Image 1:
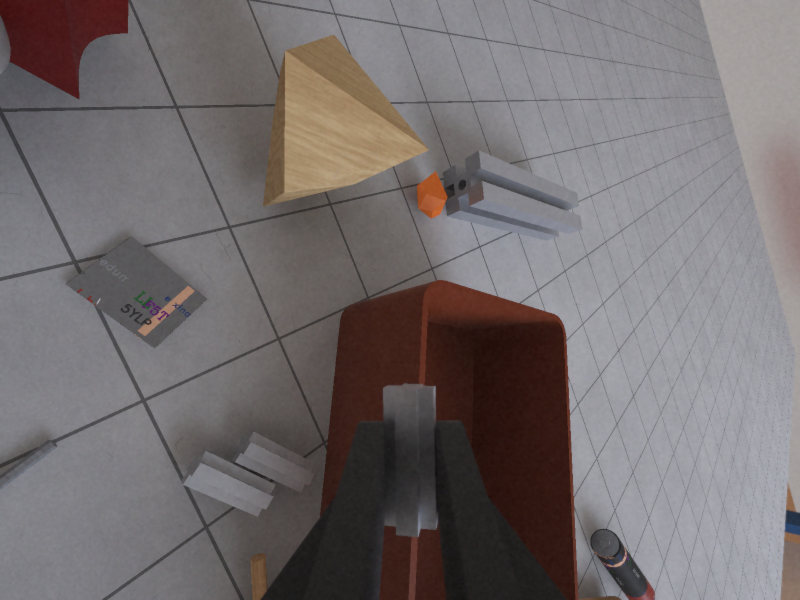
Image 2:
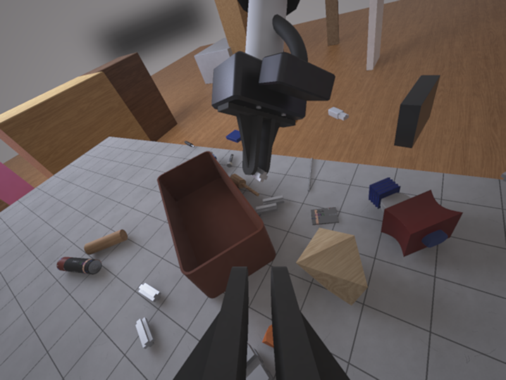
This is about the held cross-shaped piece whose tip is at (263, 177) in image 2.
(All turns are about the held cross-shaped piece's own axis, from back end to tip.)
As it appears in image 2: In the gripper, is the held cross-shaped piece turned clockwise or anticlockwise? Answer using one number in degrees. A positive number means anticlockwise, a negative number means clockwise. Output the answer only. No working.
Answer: -10
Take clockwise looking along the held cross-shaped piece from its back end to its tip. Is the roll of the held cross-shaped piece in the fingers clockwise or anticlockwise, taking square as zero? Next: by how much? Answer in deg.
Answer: 10° anticlockwise
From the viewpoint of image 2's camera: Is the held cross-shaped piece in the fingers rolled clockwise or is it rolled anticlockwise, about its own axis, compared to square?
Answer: clockwise
